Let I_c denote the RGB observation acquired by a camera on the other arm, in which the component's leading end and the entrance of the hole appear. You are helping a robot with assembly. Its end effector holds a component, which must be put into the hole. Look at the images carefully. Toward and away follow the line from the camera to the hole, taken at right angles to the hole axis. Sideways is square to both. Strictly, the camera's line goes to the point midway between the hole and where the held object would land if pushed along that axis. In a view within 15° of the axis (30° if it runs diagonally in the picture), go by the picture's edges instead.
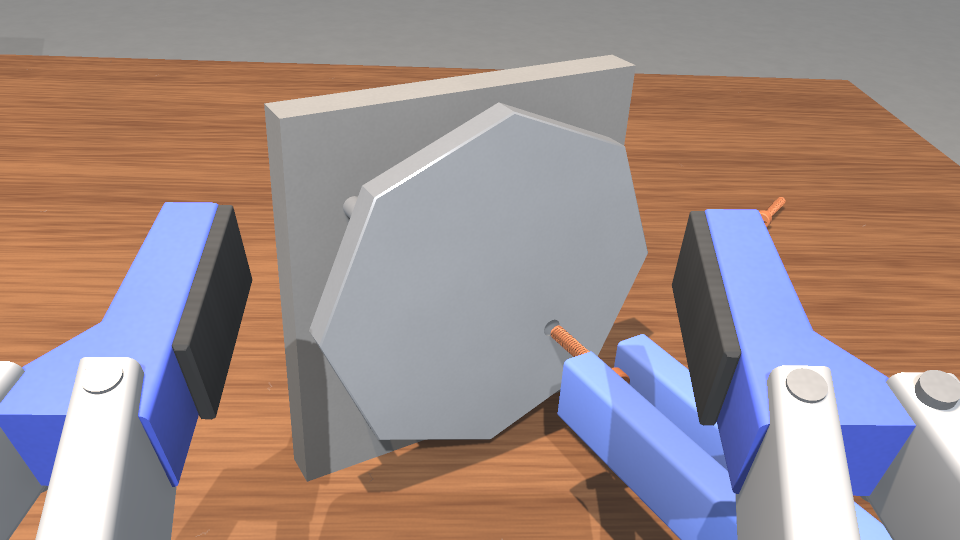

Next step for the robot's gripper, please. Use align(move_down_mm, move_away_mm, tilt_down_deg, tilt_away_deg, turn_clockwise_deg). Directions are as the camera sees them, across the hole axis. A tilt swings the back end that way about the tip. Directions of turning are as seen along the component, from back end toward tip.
align(0.0, 0.0, 0, 0, 0)
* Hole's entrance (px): (551, 327)
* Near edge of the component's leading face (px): (552, 328)
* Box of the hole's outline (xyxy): [544, 319, 559, 335]
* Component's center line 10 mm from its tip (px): (578, 351)
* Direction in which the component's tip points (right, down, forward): [-0.51, -0.46, 0.72]
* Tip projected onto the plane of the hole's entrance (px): (551, 327)
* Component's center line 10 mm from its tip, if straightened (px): (578, 351)
